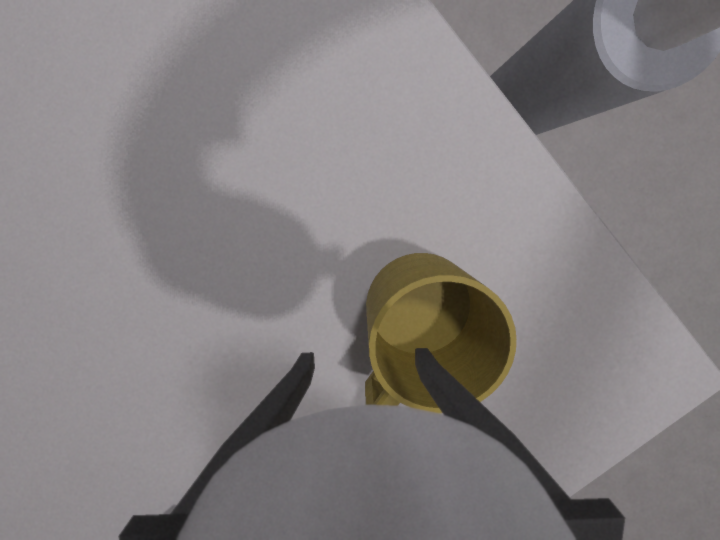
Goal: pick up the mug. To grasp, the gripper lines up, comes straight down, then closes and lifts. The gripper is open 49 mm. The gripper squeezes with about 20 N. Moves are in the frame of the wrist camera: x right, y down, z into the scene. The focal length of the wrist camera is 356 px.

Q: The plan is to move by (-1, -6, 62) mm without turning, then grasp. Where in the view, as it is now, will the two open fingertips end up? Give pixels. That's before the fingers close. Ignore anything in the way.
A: (324, 328) and (398, 325)

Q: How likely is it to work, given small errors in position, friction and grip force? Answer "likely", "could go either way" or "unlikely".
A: likely

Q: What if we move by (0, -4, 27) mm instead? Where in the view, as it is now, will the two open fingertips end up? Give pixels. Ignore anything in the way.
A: (320, 341) and (407, 338)

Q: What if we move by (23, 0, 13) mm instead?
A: (362, 355) and (455, 351)

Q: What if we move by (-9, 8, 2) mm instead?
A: (297, 375) and (396, 371)

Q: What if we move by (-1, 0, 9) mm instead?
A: (315, 356) and (410, 352)

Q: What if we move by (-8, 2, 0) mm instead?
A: (297, 364) and (398, 360)

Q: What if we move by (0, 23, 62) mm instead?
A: (326, 371) and (400, 368)

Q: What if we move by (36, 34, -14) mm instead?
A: (390, 444) and (499, 440)
